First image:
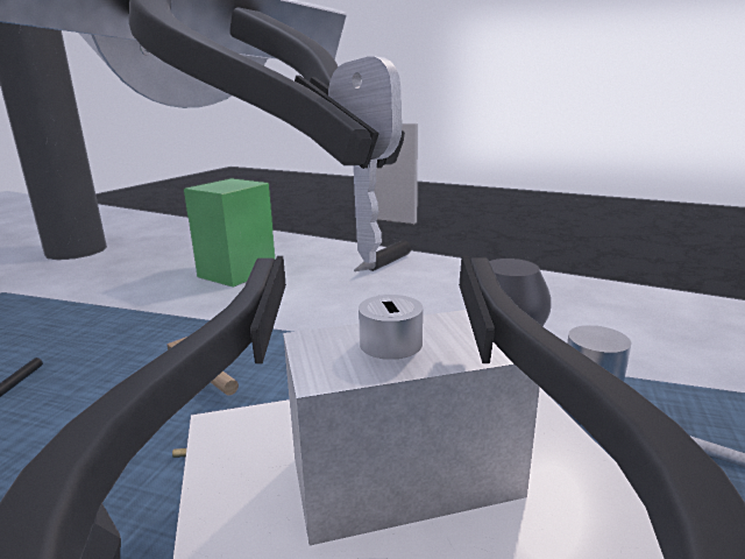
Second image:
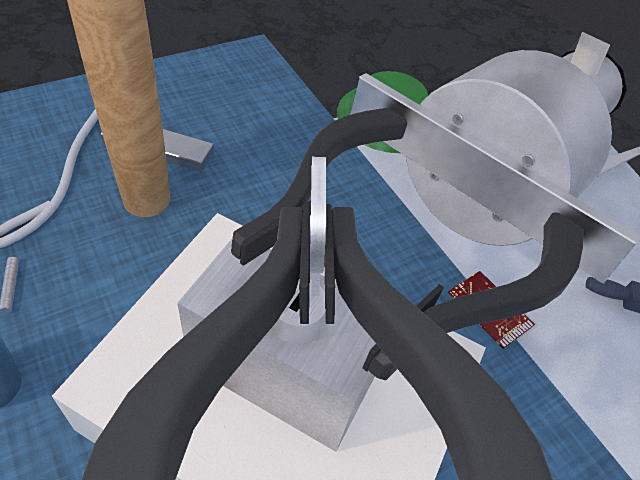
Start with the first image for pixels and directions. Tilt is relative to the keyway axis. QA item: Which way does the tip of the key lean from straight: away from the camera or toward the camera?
The tip leans 8° toward the camera.

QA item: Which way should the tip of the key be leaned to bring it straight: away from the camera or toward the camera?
The tip should be leaned 8° away from the camera.

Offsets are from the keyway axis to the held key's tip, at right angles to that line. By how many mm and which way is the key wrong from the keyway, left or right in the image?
5.7 mm left

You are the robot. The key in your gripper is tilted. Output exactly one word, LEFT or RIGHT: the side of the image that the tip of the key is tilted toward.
RIGHT

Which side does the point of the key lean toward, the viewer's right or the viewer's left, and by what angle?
The viewer's right, 2°
